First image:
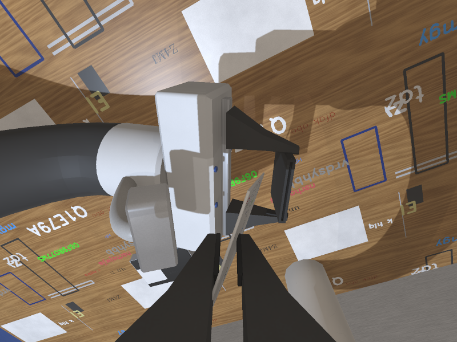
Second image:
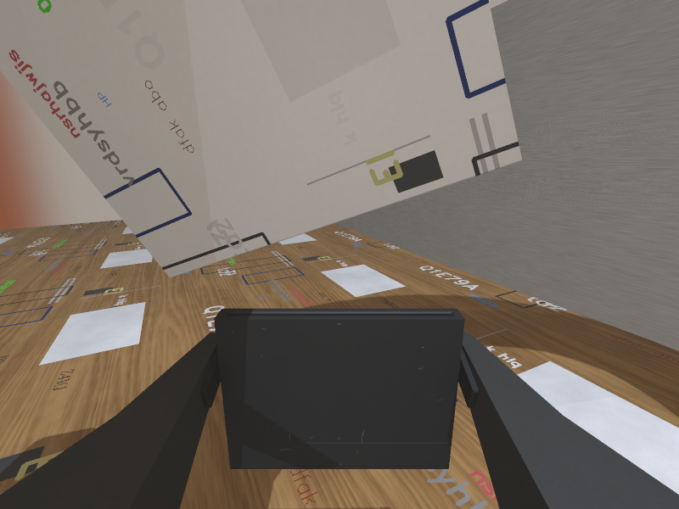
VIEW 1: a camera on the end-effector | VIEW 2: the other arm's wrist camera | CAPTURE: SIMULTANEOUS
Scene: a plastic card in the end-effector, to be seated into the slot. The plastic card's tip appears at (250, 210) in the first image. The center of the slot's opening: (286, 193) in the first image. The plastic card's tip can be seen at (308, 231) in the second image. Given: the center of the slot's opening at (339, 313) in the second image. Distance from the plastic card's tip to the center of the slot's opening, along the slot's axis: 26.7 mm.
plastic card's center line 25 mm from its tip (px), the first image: (245, 220)
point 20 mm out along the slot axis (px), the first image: (292, 210)
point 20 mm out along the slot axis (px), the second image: (339, 233)
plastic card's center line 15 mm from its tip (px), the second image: (250, 127)
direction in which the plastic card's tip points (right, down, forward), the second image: [0.42, 0.80, 0.43]
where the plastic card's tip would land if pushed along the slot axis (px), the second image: (312, 395)
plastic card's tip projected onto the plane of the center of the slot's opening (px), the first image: (248, 188)

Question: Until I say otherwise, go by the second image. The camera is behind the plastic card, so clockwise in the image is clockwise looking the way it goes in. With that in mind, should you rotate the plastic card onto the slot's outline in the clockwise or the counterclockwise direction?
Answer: Rotate it in the counterclockwise direction.

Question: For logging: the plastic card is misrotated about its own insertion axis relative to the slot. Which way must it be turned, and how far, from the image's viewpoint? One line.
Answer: counterclockwise 15 degrees

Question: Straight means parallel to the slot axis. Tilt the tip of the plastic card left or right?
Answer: Left

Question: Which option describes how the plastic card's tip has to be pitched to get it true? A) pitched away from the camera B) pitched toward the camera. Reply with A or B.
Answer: B

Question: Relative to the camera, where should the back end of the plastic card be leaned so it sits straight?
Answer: Away from the camera

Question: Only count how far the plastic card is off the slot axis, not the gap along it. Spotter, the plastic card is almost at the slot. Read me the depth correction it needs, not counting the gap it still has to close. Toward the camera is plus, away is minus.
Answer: -30 mm

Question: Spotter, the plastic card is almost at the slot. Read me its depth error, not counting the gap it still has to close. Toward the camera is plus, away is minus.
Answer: +30 mm

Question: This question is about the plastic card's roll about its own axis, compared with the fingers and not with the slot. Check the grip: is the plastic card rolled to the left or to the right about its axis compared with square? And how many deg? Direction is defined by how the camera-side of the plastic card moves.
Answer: 18° left

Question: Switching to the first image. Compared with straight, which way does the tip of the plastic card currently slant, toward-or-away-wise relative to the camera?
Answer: Away from the camera

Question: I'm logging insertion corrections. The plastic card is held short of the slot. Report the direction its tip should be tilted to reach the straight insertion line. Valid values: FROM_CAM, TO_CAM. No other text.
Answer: TO_CAM
